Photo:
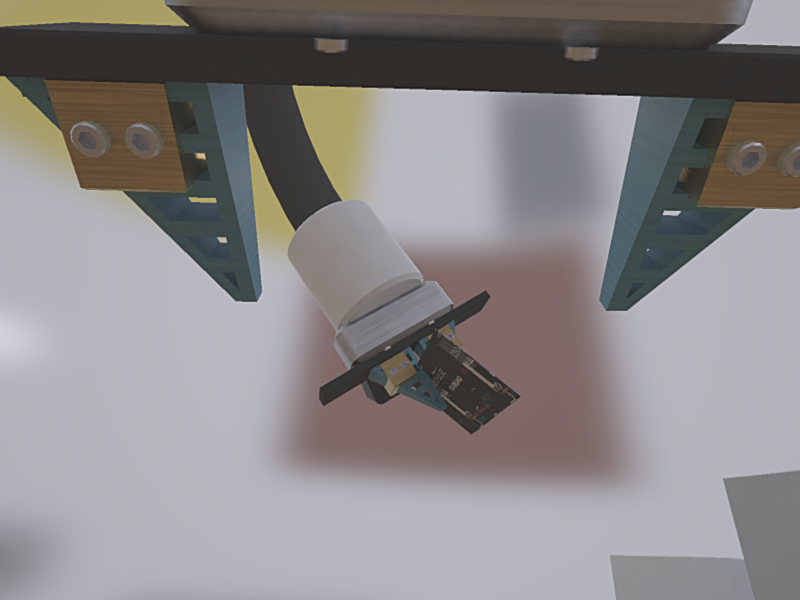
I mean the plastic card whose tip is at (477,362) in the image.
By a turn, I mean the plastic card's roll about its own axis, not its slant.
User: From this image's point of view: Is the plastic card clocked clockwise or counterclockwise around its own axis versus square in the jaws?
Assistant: Counterclockwise
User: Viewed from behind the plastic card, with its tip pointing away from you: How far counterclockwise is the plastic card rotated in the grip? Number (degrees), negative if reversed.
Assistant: -17
